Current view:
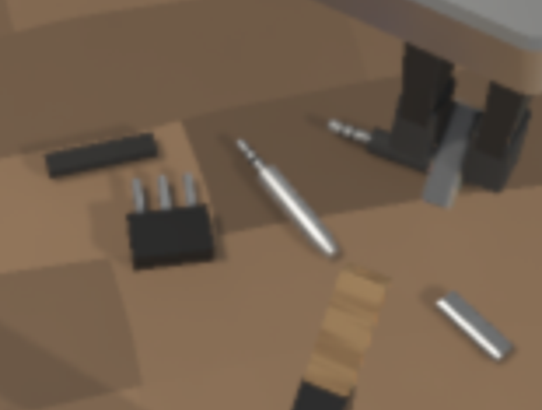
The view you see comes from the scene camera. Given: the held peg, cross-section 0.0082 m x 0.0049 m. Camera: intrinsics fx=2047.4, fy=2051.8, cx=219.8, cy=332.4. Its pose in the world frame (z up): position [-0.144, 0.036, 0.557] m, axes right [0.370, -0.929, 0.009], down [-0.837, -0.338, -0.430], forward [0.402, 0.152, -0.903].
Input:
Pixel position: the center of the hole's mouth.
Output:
[366, 274]

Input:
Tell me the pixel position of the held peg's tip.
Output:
[436, 203]

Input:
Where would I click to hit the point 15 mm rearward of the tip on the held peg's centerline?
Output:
[455, 144]

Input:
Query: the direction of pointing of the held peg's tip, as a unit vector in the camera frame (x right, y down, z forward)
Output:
[-0.26, 0.89, 0.38]

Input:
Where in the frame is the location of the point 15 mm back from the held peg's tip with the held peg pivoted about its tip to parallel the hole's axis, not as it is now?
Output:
[456, 145]

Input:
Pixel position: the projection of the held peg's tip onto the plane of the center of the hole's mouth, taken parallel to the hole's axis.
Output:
[409, 279]

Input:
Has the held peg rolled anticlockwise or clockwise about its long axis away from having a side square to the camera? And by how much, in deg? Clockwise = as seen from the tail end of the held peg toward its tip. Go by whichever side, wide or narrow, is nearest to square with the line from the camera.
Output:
Unclear from this view: somewhere between 40 deg clockwise and 7 deg anticlockwise. I'd look again from closer, or from another side.

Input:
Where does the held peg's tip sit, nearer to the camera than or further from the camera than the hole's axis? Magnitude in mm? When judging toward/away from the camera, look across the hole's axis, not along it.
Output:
Hard to tell from this view: probably between 3.0 mm nearer and 8.0 mm further. I'd look again from closer, or from another side.

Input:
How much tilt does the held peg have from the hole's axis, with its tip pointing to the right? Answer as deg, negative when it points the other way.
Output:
1

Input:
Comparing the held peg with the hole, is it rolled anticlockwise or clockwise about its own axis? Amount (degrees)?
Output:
Unclear from this view: somewhere between 20 deg clockwise and 27 deg anticlockwise. A closer look or another angle would help.

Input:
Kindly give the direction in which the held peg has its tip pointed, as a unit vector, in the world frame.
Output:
[-0.68, 0.00, -0.73]

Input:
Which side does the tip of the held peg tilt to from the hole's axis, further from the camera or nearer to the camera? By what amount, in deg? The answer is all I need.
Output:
0 deg

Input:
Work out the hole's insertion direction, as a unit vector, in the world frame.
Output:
[-0.68, 0.02, -0.73]
